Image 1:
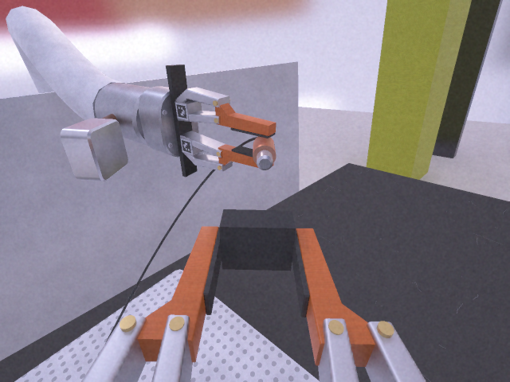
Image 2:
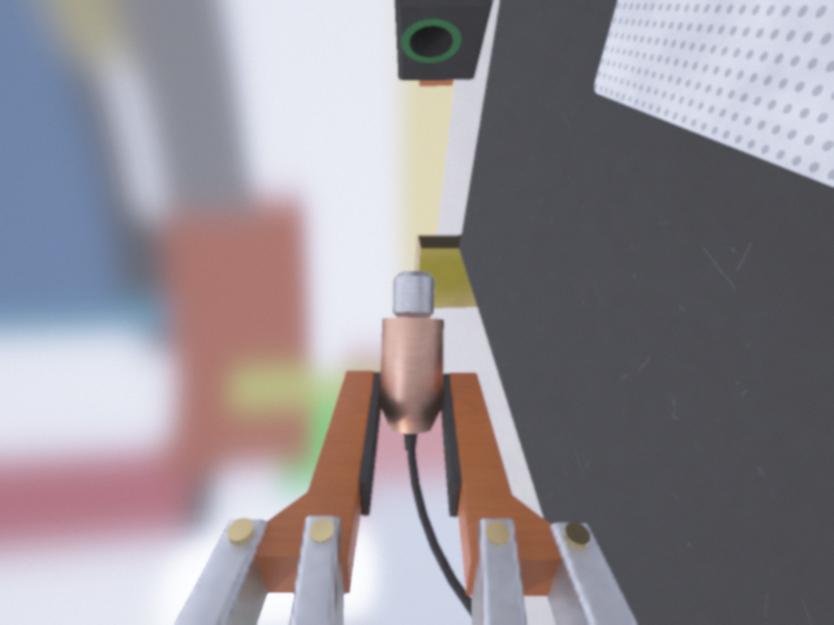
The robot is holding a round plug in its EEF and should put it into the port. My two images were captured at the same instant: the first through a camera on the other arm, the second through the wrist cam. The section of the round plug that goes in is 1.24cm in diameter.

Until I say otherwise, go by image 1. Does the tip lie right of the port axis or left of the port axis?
Right
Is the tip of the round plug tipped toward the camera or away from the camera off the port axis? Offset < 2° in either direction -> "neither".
Away
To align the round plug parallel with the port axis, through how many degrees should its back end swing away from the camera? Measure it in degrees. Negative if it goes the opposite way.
3
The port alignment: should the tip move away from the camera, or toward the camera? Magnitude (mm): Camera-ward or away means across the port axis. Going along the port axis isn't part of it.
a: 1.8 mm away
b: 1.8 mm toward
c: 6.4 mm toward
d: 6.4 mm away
d
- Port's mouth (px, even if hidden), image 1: (252, 224)
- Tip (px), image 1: (264, 164)
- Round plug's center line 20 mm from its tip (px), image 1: (264, 153)
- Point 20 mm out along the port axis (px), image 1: (253, 204)
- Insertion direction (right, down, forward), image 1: [-0.02, 0.48, -0.88]
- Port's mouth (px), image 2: (431, 42)
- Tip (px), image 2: (414, 273)
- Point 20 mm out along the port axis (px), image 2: (432, 107)
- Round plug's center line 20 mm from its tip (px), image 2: (412, 339)
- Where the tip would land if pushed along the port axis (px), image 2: (408, 59)
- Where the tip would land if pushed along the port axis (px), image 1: (267, 214)
